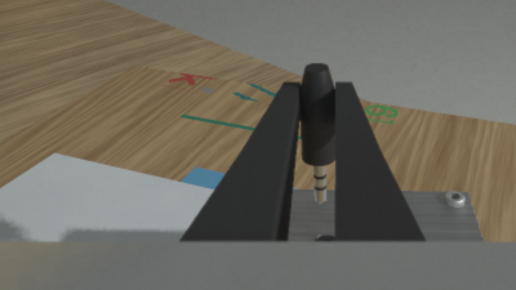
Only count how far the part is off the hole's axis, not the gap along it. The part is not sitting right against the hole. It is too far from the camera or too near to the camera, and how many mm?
Too far from the camera, by 1 mm.
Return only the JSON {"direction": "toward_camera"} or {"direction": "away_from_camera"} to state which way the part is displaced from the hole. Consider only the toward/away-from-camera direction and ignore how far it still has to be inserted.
{"direction": "away_from_camera"}
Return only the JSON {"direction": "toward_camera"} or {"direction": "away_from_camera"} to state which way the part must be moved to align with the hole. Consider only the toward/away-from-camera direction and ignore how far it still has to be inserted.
{"direction": "toward_camera"}
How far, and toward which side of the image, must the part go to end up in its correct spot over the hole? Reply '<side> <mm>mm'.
right 2mm
